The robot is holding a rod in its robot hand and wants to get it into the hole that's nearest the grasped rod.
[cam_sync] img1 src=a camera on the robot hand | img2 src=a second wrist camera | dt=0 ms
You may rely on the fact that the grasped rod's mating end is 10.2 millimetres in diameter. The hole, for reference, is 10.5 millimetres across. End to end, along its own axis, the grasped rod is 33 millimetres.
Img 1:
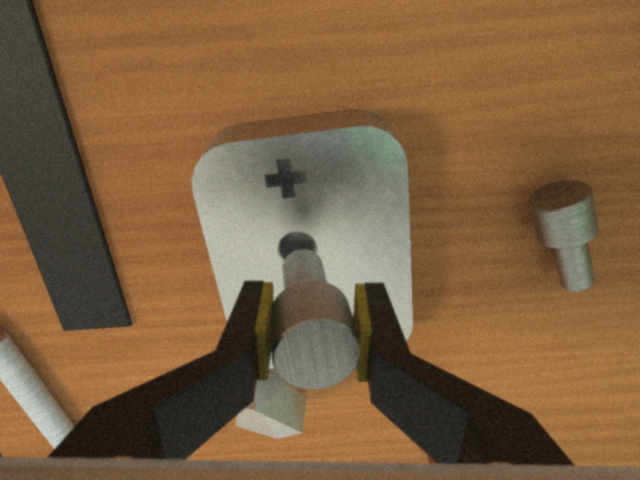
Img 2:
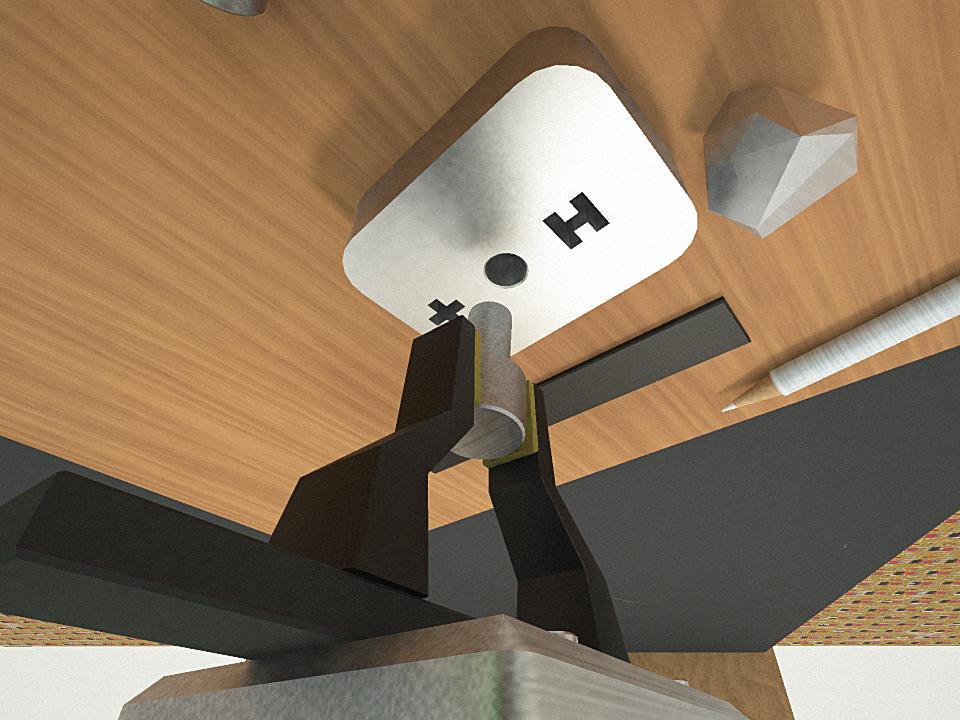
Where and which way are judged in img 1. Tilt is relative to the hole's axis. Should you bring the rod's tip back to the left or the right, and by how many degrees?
The right, 4.8°
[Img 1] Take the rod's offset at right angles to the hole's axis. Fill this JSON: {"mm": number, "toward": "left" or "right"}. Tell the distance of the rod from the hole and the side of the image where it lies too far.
{"mm": 1, "toward": "right"}
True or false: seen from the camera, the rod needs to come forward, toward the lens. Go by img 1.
False
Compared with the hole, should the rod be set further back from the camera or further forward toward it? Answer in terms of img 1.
Further back
